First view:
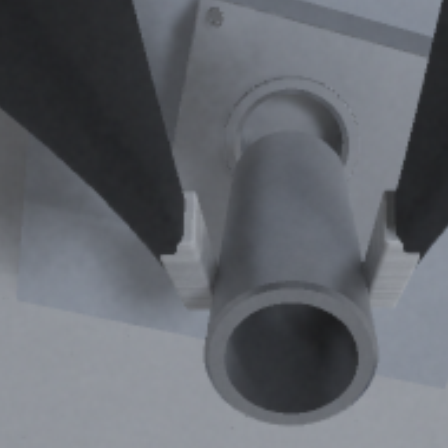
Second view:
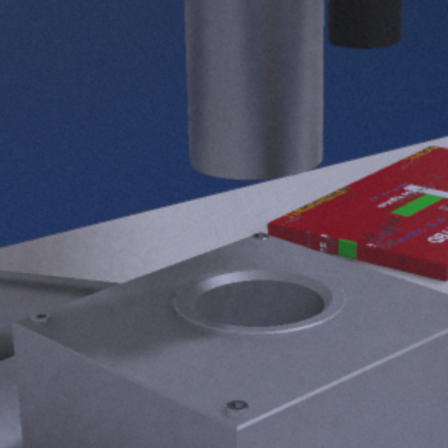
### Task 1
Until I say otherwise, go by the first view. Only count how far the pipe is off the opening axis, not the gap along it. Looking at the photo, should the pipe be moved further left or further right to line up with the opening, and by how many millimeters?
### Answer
Further right, 0.8 mm

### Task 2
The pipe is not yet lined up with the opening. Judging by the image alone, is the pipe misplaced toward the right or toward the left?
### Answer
Toward the left
